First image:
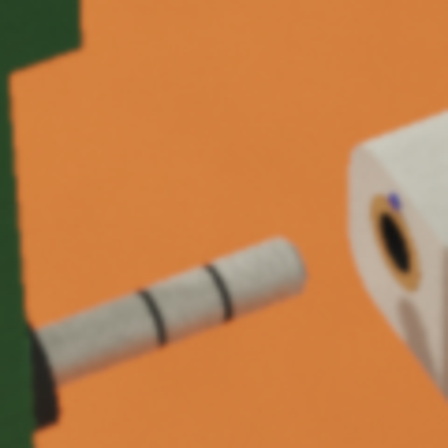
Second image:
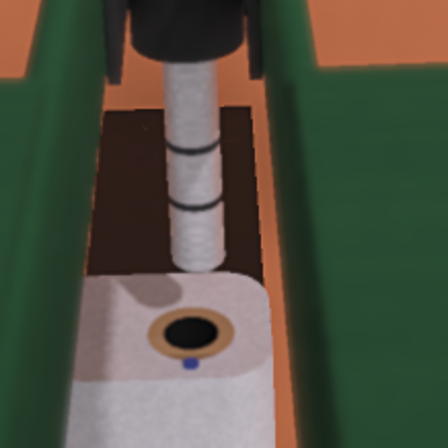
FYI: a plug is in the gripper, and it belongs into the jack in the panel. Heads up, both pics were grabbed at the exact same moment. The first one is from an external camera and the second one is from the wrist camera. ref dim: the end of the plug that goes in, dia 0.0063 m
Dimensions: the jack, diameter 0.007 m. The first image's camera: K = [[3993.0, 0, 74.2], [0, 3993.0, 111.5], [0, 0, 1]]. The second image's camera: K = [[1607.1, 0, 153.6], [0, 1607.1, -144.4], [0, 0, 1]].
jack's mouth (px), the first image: (395,242)
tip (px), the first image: (297,262)
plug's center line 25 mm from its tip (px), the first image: (77,346)
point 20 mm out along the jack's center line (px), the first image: (222,309)
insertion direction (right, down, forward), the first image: [0.90, -0.33, 0.28]
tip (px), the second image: (198,263)
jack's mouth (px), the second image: (191,333)
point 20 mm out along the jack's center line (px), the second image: (183,191)
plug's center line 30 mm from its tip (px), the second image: (187,38)
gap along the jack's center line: 11 mm
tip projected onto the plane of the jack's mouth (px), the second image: (202,337)
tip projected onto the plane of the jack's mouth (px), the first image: (389,227)
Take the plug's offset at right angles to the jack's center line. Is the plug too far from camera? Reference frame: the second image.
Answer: No
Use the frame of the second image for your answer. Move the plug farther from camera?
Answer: Yes
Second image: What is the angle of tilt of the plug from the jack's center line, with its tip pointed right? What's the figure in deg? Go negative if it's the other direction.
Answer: 0
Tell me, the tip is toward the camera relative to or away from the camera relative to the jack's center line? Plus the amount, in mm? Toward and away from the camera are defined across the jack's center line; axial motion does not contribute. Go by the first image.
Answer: 0 mm
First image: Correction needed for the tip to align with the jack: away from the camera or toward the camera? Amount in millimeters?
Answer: 0 mm
